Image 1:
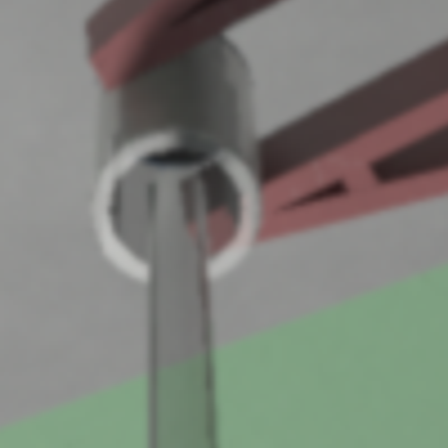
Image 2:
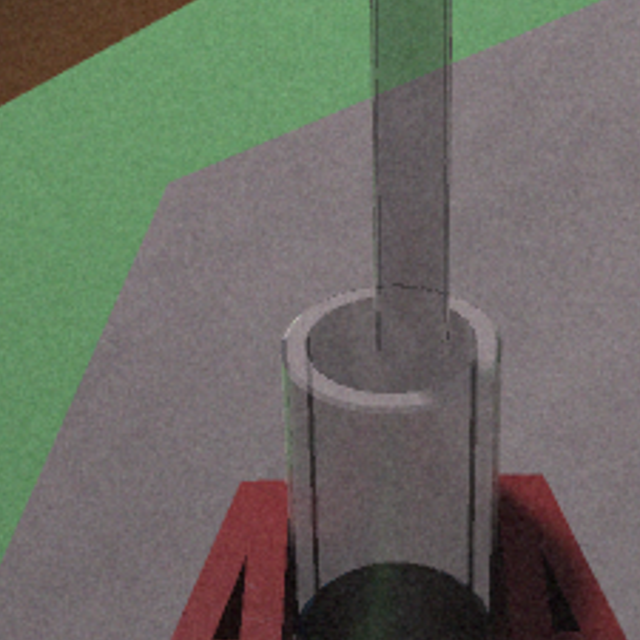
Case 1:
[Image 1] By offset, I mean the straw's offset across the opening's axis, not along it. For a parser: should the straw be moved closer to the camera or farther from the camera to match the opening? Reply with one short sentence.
It should be moved farther from the camera.
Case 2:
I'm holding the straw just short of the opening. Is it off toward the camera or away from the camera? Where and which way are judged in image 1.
It's off toward the camera.
